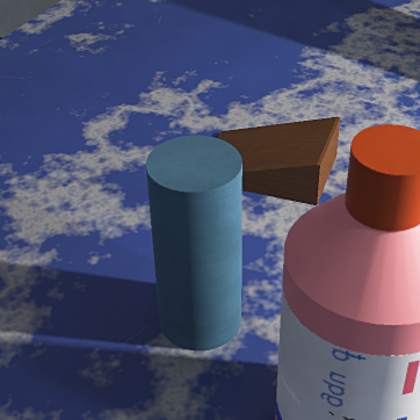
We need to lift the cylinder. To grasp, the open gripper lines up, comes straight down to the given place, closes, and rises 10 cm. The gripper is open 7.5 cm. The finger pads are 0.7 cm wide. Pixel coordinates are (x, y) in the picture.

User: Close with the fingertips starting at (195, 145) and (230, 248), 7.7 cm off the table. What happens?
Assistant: It's held firmly, and lifts cleanly.
